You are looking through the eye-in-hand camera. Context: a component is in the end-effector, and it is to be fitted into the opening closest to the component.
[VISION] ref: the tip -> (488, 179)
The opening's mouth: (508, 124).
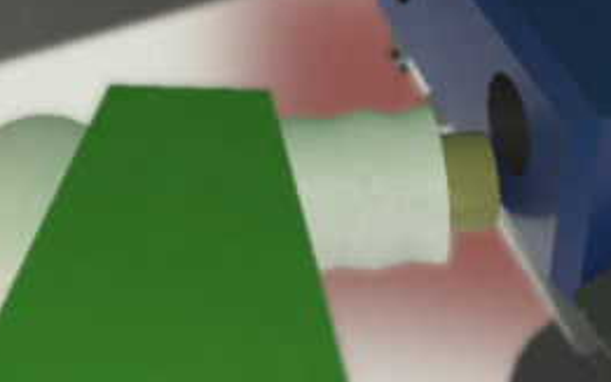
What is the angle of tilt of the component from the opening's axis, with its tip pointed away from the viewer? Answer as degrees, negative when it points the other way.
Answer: -10

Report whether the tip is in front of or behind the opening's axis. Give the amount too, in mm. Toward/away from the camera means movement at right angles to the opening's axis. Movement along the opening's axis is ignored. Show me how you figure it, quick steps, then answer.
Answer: Tip at (488, 179), opening at (508, 124)
Gap along the axis ≈ 1.0 mm
Pushed straight in, it lands at (497, 177)
Its miss has a component of 20.5 px away from the viewer
Scale that way ≈ 3.65 px/mm
Offset = 20.5 / 3.65 = 5.6 mm
Answer: behind, 5.6 mm

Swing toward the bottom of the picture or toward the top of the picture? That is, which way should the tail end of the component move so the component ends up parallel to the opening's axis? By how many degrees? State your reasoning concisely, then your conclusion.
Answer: Tip at (488, 179)
30 mm back along its center line: (193, 203)
If it were straight, that would be at (199, 226)
The difference has a component of 23.4 px toward the top of the picture
At about 10.44 px/mm, that's 23.4 / 10.44 = 2.2 mm
Its tail end leans asin(2.2 / 30) = 4° that way, so its tip points toward the bottom of the picture
Answer: down, 4°

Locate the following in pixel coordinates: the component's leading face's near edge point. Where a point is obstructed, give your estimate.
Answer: (497, 178)

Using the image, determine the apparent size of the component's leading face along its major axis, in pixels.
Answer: 94 px

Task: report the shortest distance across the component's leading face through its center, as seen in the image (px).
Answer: 18 px

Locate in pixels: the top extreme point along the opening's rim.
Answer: (497, 72)

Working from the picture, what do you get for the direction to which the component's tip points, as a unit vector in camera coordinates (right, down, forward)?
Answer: [1.00, -0.07, 0.03]
